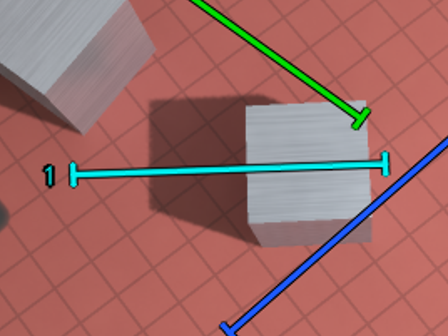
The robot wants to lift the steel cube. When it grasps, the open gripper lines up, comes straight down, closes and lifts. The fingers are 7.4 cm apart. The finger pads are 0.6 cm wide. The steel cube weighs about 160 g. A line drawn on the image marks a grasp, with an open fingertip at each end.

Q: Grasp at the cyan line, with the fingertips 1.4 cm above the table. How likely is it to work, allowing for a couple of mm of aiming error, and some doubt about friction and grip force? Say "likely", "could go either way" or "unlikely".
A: likely
